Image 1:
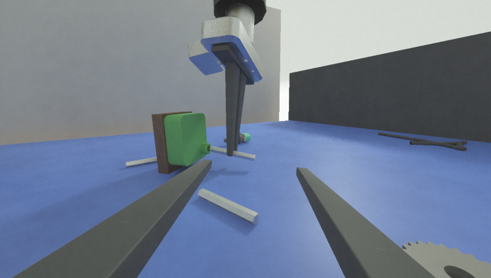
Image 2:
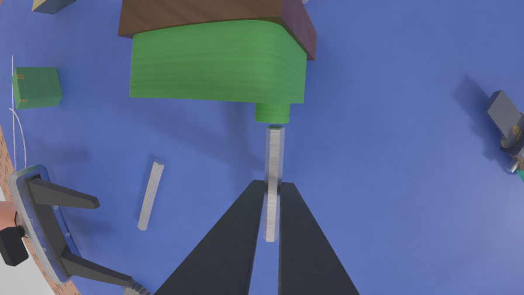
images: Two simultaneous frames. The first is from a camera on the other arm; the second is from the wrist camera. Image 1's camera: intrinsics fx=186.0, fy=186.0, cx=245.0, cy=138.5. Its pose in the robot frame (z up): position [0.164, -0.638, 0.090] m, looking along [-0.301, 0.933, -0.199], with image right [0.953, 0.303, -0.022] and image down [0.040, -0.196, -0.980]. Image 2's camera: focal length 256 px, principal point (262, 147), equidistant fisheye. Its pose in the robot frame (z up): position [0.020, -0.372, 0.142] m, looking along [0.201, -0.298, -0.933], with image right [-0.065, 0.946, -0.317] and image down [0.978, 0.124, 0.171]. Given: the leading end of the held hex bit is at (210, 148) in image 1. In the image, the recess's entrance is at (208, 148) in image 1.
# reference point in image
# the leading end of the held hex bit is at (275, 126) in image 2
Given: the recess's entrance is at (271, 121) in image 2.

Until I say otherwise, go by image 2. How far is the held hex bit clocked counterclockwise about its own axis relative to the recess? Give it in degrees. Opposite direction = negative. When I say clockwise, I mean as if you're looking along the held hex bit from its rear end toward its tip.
-15
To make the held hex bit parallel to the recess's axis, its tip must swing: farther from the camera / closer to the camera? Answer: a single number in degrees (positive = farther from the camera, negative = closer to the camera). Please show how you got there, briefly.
Tip at (275, 126)
50 mm back along its center line: (271, 214)
If it were straight, that would be at (268, 220)
The difference has a component of 5.4 px farther from the camera
At about 0.82 px/mm, that's 5.4 / 0.82 = 6.6 mm
Its rear end leans asin(6.6 / 50) = 8° that way, so its tip points closer to the camera
Final answer: +8
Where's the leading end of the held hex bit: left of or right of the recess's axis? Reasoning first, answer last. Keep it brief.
Tip at (275, 126), recess at (271, 121)
Gap along the axis ≈ 2.3 mm
Pushed straight in, it lands at (275, 121)
Its miss has a component of 4.4 px right
Scale that way ≈ 2.08 px/mm
Offset = 4.4 / 2.08 = 2.1 mm
Final answer: right
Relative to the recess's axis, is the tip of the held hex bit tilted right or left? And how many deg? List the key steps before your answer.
Tip at (275, 126)
50 mm back along its center line: (271, 214)
If it were straight, that would be at (268, 220)
The difference has a component of 3.0 px right
At about 1.83 px/mm, that's 3.0 / 1.83 = 1.6 mm
Its rear end leans asin(1.6 / 50) = 2° that way, so its tip points left
Final answer: 2 degrees left
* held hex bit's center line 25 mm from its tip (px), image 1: (226, 152)
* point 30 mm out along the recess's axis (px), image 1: (227, 149)
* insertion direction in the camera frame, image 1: [-0.95, -0.04, 0.30]
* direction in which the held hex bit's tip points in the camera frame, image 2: [0.02, -0.94, -0.33]
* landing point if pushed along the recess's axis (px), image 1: (209, 148)
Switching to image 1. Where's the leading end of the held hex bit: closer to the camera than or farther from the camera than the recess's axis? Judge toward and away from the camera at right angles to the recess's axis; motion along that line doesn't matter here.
farther
